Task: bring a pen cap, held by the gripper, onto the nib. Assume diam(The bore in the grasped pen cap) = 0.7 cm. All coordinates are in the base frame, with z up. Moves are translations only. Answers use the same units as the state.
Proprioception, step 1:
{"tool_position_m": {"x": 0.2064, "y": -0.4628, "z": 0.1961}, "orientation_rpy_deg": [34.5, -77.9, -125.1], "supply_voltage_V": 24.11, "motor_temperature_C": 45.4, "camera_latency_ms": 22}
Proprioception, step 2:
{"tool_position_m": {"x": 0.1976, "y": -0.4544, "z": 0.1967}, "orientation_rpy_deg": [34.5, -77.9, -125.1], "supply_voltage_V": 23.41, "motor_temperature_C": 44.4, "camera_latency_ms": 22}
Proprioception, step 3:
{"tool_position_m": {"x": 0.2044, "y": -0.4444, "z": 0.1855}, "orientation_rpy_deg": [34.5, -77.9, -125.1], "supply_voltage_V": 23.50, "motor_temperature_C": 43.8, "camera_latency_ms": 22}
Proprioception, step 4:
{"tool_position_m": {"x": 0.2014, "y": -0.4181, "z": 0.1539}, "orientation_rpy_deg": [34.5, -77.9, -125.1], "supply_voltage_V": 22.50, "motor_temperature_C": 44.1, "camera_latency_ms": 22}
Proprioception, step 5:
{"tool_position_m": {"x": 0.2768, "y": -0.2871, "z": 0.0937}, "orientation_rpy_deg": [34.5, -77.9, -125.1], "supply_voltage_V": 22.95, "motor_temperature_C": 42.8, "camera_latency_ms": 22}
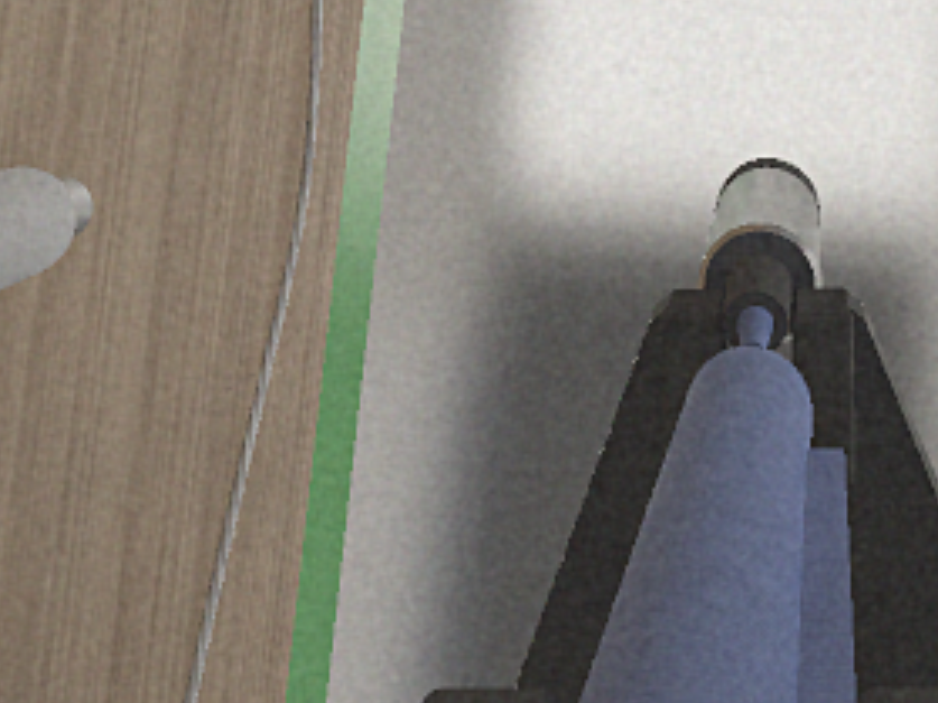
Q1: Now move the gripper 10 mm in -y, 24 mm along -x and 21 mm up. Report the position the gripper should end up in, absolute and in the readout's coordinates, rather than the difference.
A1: {"x": 0.2528, "y": -0.2971, "z": 0.1147}
